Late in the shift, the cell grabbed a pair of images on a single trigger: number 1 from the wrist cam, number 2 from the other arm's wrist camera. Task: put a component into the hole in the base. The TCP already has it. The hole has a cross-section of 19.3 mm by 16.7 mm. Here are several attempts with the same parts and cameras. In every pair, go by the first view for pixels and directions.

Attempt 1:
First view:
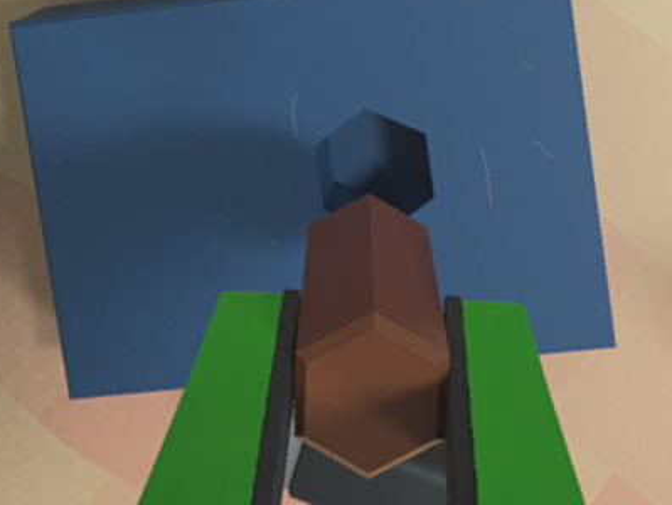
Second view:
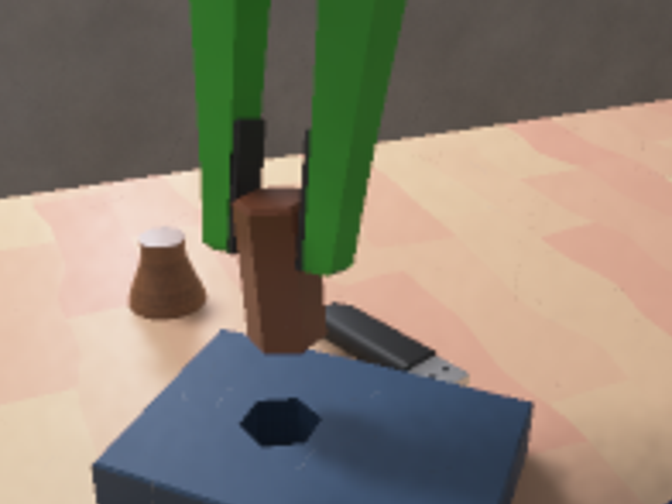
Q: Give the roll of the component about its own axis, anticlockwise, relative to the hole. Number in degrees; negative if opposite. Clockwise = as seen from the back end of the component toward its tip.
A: -10

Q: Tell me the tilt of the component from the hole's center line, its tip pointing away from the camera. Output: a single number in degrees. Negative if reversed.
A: 0

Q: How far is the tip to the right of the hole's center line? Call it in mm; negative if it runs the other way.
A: 1.7

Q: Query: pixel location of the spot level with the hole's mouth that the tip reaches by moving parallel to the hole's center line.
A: (378, 204)

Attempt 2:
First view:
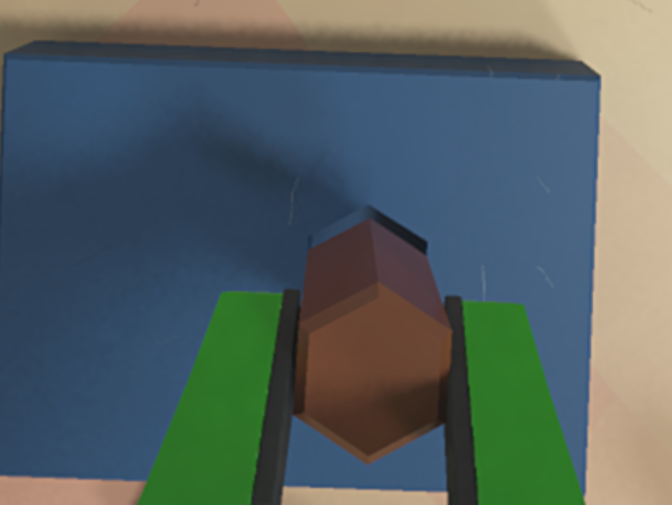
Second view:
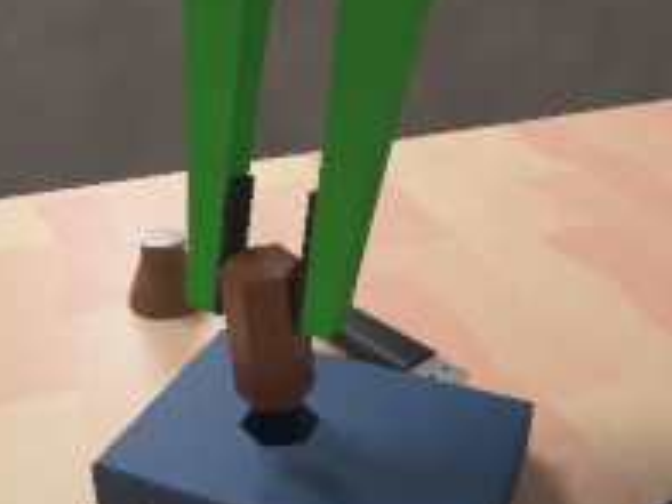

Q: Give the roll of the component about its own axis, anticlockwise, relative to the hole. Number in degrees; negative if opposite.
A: -1

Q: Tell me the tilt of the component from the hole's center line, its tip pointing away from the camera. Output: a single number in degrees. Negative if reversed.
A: 5

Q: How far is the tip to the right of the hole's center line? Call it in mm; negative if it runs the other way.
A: -0.1

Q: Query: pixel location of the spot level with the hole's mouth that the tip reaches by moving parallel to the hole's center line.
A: (365, 260)

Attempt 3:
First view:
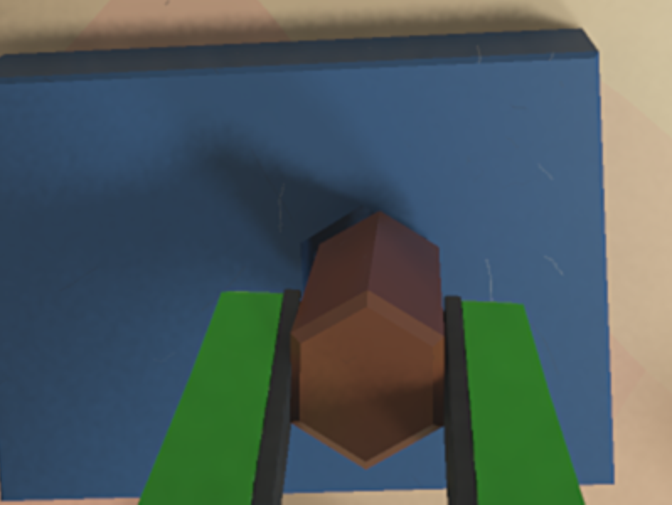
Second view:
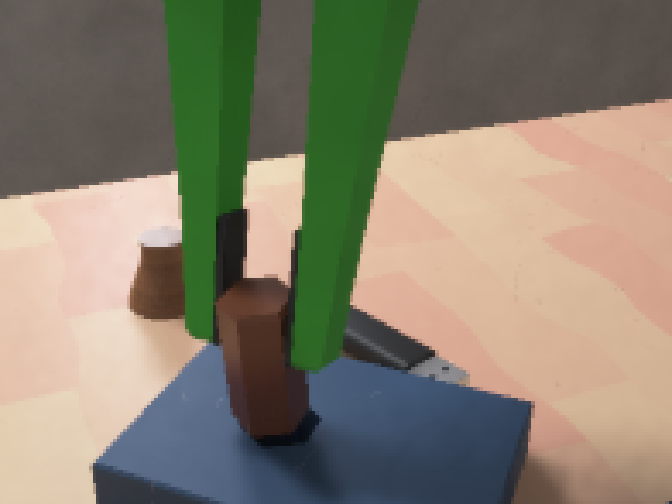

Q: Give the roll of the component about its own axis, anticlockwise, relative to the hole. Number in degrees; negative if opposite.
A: -3

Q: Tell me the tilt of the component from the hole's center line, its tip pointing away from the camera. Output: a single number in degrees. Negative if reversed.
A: 7

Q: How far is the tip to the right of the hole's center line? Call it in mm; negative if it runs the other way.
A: 1.8

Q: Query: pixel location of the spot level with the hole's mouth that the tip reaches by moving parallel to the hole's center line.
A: (379, 271)

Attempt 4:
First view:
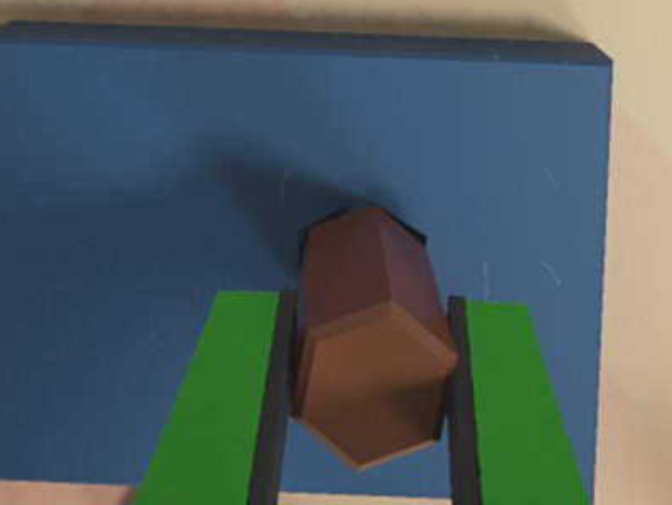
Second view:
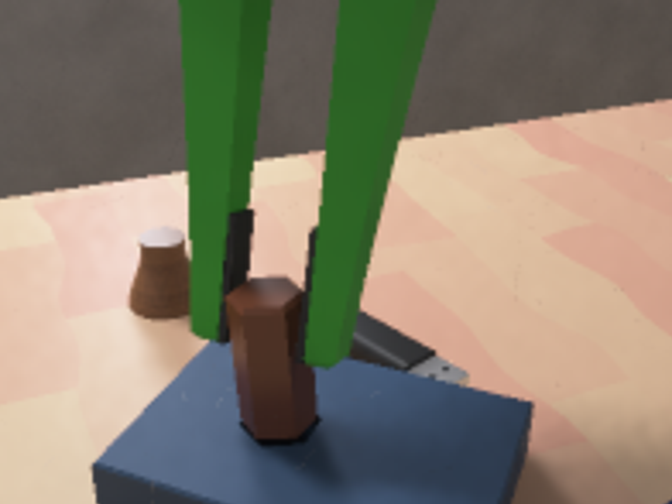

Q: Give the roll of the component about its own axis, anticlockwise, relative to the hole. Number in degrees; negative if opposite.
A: -9

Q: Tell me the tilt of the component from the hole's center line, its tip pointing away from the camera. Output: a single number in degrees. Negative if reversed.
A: 1

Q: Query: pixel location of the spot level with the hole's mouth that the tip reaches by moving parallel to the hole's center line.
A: (361, 266)

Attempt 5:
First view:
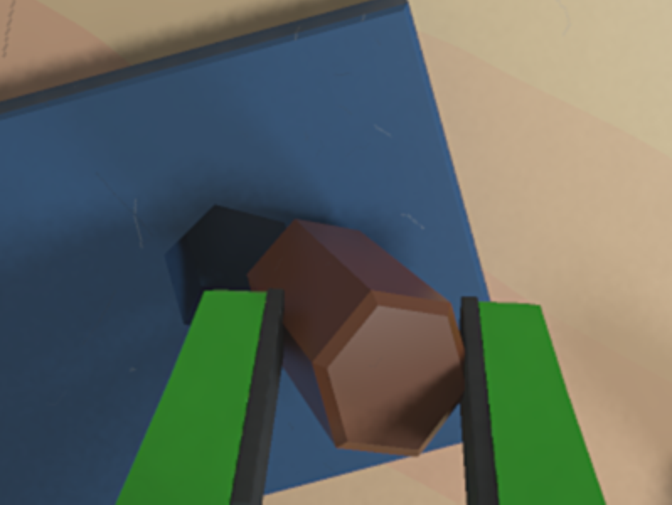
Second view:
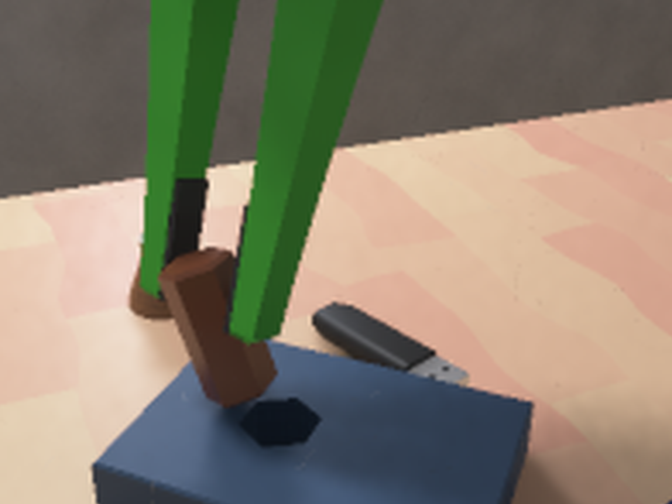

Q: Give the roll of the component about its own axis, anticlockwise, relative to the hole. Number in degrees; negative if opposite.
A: 0

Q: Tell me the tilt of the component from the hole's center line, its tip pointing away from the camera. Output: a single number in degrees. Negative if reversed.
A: 10

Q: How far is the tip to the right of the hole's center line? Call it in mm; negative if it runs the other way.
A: 10.1

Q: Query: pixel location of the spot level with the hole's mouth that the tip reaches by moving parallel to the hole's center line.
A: (313, 270)
